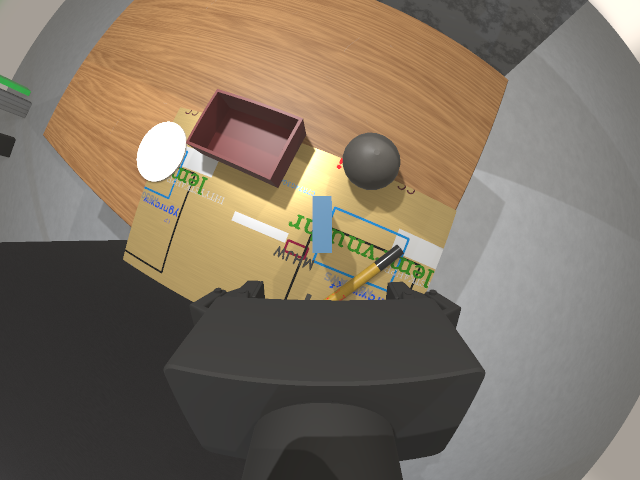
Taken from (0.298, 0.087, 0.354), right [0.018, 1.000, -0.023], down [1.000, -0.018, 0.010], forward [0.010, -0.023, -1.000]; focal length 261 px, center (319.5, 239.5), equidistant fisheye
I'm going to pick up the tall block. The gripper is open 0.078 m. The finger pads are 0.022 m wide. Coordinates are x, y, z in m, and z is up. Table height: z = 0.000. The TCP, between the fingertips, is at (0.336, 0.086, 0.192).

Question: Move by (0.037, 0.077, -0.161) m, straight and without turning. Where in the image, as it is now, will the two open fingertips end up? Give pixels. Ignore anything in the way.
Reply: (356, 295) and (414, 294)

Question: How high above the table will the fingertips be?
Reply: 0.031 m

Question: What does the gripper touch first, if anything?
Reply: Nothing

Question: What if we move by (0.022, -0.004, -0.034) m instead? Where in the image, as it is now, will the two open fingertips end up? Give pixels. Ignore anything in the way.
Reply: (271, 313) and (370, 315)

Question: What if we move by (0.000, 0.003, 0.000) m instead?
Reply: (268, 296) and (389, 296)

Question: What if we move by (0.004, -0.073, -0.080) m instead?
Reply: (214, 280) and (290, 283)

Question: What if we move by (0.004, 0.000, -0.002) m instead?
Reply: (266, 300) and (384, 301)
